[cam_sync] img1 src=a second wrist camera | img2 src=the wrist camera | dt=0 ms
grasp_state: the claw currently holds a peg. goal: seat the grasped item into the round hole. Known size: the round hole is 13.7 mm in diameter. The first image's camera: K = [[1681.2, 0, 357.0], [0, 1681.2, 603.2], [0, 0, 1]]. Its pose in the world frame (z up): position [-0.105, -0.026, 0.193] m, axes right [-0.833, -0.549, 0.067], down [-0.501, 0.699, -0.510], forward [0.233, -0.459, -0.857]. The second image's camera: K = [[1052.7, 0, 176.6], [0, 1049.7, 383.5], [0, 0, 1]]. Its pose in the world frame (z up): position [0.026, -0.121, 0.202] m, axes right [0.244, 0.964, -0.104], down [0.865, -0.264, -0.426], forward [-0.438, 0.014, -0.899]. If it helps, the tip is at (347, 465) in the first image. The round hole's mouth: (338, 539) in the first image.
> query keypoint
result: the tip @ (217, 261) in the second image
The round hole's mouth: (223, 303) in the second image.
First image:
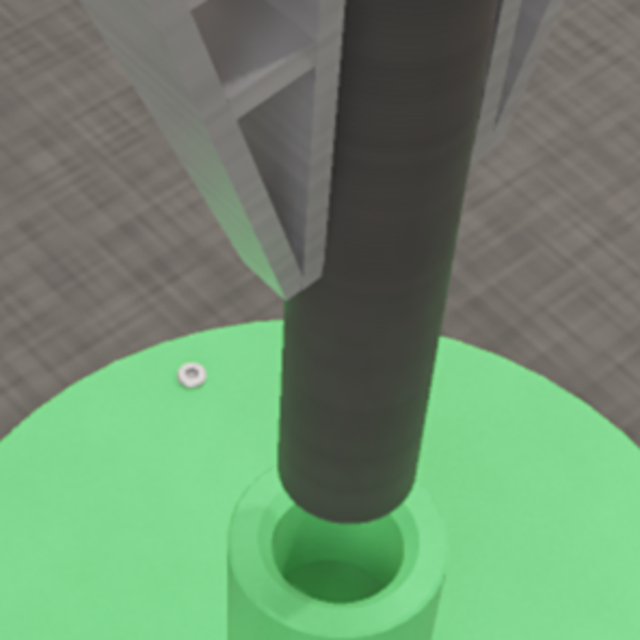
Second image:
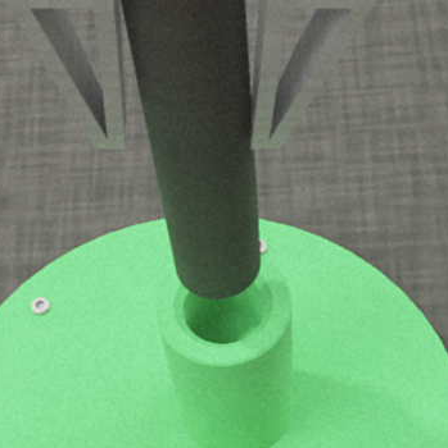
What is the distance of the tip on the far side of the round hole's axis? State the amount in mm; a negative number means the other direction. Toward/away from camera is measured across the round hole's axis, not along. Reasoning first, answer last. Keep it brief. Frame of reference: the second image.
The second image: tip at (217, 261), round hole at (223, 303)
The first image: tip at (347, 465), round hole at (338, 539)
Let g be the gap along the axis, d the offset away from the second image's camera, and s the offset to the right in the second image
s ≈ 0.0 mm
In the second image it looks 6.5 mm out along the axis: 0.5 g + 0.87 d = 6.5
In the first image it looks 7.0 mm out along the axis: 0.55 g - 0.51 d - 0.67 s = 7.0
Solving: g = 12.8 mm, d = 0.1 mm
Answer: 0.1

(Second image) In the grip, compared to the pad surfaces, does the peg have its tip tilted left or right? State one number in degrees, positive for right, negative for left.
6
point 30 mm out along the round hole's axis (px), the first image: (359, 349)
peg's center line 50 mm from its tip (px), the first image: (392, 45)
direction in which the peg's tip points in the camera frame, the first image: [-0.07, 0.51, 0.86]
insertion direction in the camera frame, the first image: [-0.07, 0.51, 0.86]
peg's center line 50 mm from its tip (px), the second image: (186, 23)
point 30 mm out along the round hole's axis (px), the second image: (209, 197)
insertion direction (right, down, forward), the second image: [0.10, 0.43, 0.90]
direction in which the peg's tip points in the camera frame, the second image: [0.10, 0.43, 0.90]
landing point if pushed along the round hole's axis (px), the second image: (223, 303)
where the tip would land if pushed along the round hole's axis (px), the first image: (339, 539)
